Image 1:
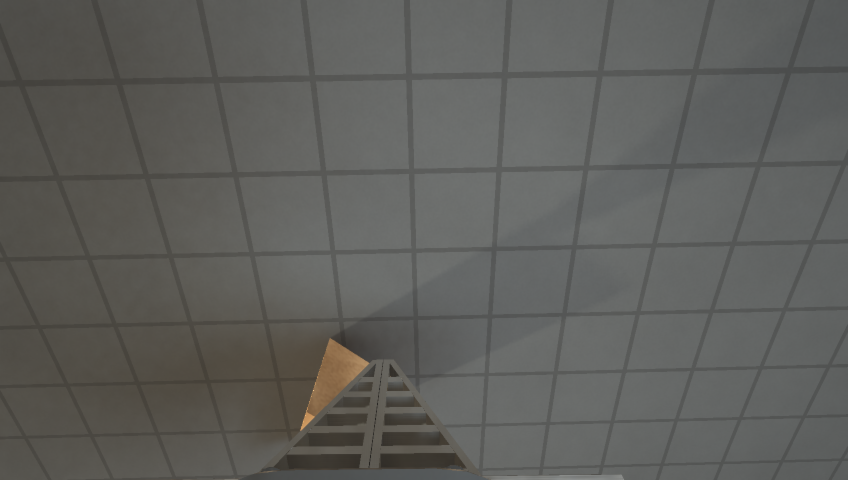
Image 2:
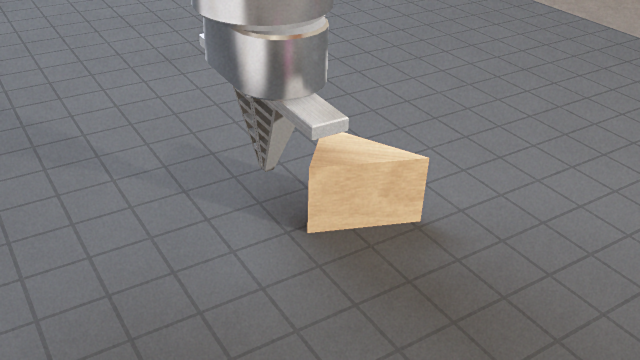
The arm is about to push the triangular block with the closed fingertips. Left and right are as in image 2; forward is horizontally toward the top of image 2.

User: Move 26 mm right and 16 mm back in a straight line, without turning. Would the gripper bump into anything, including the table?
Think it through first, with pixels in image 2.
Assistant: Path of the gripper's tip: (266, 167) to (323, 188)
Height above the table: 26 mm to 26 mm
After 16 mm, a finger hits the triangular block at (310, 166).
Answer: Yes.
